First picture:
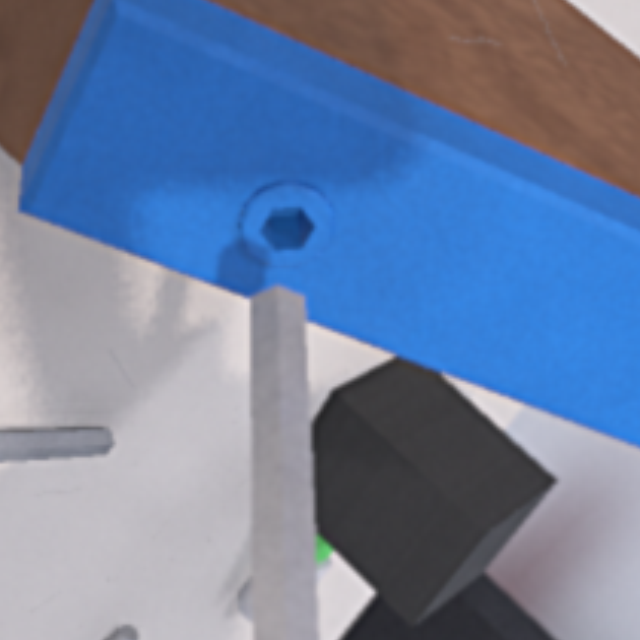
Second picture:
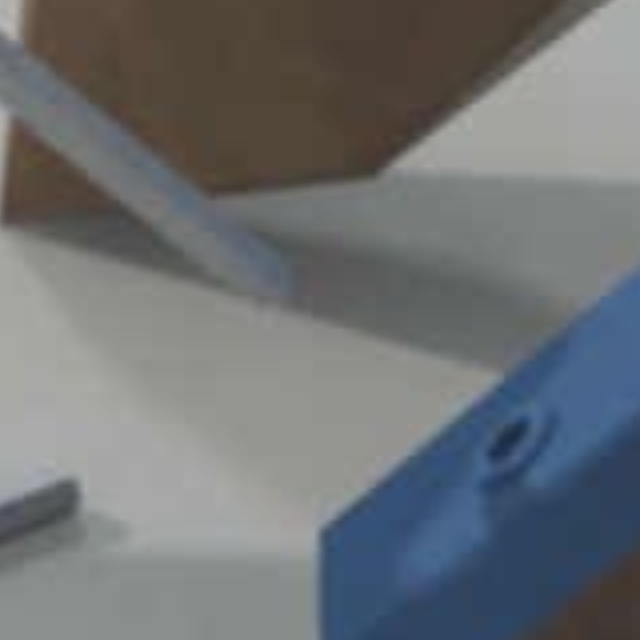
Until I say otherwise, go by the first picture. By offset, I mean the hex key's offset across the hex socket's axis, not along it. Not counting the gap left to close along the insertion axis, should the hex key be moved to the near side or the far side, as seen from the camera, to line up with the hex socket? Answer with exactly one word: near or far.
far
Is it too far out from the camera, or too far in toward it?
Too far in toward the camera, 7.3 mm.
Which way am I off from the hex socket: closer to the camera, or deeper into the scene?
Closer to the camera.
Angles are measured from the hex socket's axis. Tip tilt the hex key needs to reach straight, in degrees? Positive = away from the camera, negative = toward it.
+8°
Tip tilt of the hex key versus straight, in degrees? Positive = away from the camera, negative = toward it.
-8°
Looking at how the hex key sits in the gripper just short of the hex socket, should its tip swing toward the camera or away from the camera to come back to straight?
Its tip should swing 8° away from the camera.
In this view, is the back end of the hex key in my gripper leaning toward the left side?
Yes
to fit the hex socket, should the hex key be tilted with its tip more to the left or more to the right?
left
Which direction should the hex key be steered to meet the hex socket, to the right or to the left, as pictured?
It should be steered to the right.
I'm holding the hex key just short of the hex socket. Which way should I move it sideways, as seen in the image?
Right.
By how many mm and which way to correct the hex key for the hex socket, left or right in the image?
1.9 mm right
